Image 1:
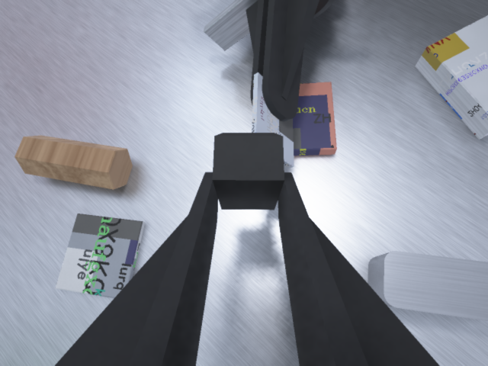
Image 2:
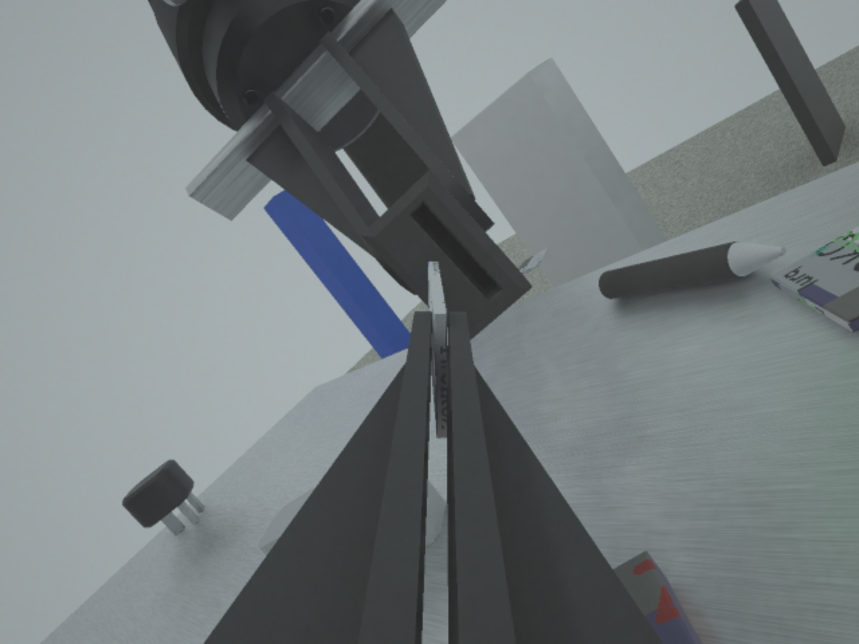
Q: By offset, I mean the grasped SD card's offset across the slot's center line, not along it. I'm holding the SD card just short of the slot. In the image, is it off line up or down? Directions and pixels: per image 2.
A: down
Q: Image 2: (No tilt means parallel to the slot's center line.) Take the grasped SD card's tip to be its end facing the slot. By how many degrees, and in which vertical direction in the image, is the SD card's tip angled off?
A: 6° up
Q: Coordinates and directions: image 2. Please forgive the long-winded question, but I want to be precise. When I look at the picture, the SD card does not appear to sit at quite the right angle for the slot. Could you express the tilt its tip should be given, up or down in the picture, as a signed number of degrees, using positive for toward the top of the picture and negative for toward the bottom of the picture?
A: -6°
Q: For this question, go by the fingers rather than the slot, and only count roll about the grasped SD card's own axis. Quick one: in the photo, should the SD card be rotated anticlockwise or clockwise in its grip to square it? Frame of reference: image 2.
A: It should be rotated clockwise in its grip.
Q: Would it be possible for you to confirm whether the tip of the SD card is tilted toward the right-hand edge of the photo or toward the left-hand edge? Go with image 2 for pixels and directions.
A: It is tilted toward the left-hand edge.
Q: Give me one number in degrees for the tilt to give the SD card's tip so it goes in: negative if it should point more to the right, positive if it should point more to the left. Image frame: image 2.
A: -3°
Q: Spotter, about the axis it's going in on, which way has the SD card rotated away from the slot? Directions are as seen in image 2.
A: Clockwise
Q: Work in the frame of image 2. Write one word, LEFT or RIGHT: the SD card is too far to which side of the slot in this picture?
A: LEFT
